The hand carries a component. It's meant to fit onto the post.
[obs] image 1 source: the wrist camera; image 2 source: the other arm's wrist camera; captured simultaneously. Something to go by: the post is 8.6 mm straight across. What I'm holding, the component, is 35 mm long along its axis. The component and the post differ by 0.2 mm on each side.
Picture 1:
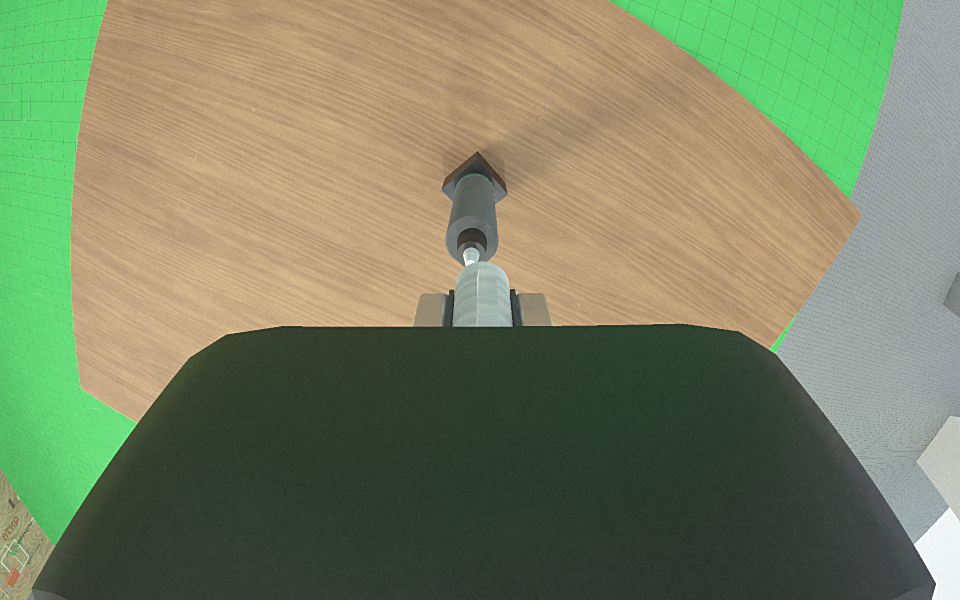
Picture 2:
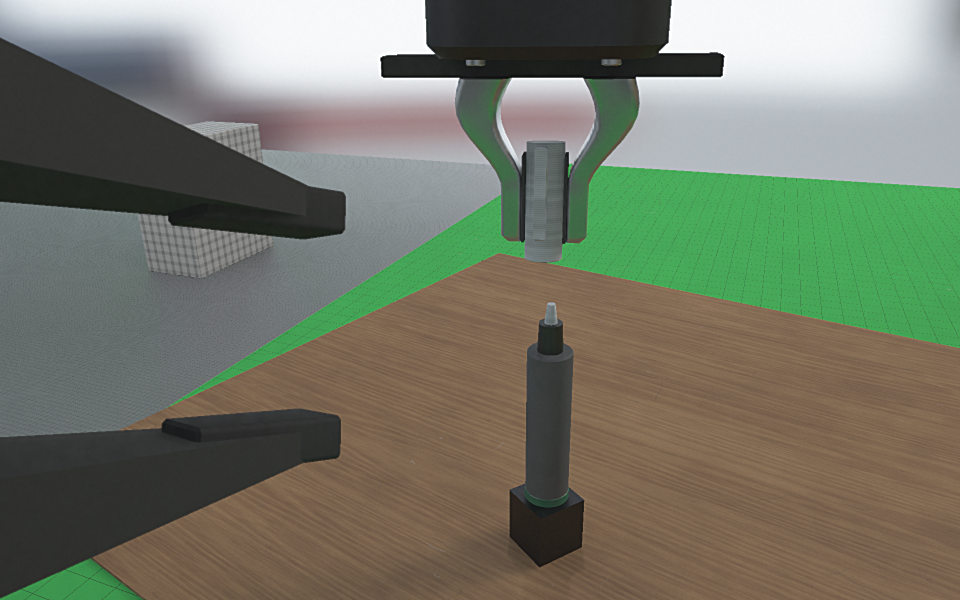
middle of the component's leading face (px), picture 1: [482, 284]
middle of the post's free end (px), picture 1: [470, 264]
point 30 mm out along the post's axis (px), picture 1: [467, 327]
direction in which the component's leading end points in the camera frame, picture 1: [0.00, -0.55, 0.83]
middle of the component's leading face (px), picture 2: [543, 258]
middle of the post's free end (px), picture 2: [551, 303]
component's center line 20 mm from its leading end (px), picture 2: [544, 193]
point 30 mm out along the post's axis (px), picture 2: [553, 211]
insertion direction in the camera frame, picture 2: [0.01, 0.93, 0.37]
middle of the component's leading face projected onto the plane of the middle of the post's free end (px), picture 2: [542, 306]
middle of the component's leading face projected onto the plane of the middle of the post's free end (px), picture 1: [481, 256]
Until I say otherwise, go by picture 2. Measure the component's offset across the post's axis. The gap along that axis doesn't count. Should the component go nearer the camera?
No
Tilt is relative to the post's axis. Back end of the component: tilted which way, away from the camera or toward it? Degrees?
Away from the camera, 5°
